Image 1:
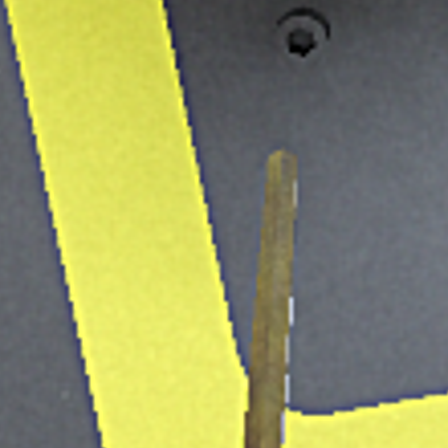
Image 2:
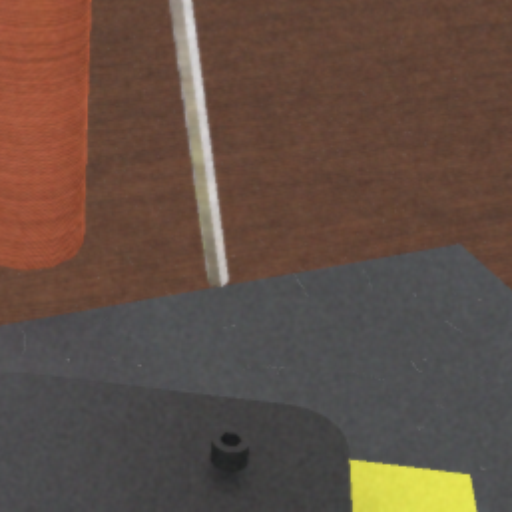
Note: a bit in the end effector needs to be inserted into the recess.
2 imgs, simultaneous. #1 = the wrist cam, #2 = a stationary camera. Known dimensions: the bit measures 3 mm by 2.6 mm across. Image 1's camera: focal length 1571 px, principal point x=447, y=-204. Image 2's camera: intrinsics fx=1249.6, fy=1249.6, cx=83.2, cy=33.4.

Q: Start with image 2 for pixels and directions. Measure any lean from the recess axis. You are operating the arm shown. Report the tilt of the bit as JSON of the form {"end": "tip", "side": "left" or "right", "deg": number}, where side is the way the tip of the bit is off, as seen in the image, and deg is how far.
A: {"end": "tip", "side": "right", "deg": 10}

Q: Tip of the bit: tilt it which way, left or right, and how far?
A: 10° to the left

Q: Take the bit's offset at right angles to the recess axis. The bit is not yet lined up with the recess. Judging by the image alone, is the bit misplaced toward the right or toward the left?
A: Toward the left

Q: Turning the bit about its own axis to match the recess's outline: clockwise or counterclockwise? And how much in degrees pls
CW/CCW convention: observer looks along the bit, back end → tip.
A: Can't tell exactly from this view: somewhere between 10 degrees clockwise and 24 degrees counterclockwise. I'd look again from closer, or from another side.
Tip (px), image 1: x=283, y=163
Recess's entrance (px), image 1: x=300, y=41
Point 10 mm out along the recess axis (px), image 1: x=292, y=68
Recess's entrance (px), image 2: x=230, y=439
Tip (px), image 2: x=218, y=282
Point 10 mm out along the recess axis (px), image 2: x=235, y=385
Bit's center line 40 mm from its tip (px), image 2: x=183, y=26
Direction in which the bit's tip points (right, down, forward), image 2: [0.15, 0.91, 0.38]
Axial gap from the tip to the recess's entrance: 0.0277 m
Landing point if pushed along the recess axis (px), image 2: x=206, y=436
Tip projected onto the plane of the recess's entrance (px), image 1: x=308, y=74

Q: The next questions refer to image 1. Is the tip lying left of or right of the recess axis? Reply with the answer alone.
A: Right

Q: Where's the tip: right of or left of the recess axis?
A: Right
